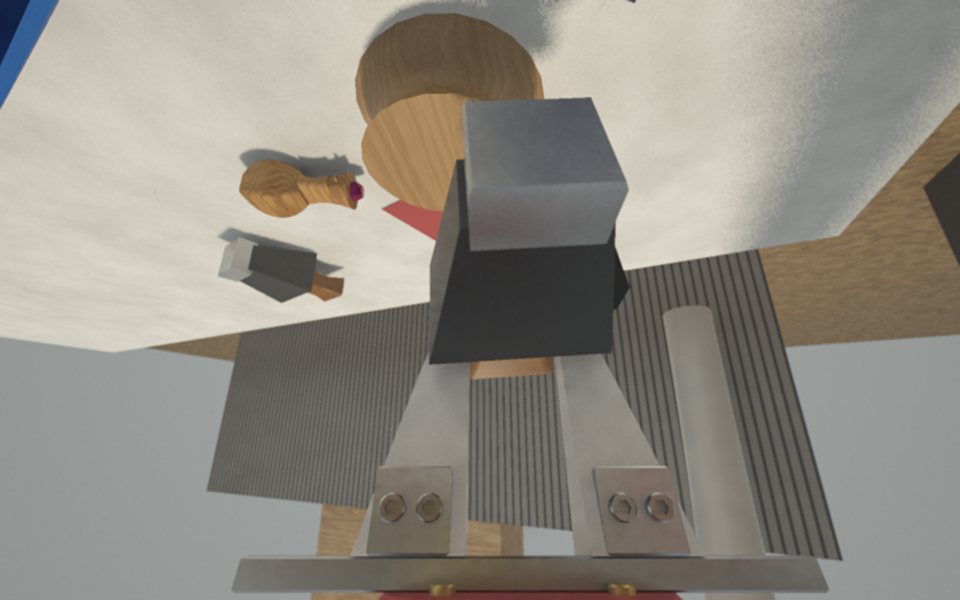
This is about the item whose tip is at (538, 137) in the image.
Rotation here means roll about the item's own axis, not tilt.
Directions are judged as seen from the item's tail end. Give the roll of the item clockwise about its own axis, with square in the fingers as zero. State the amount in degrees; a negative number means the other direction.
4

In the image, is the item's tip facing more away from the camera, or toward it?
toward
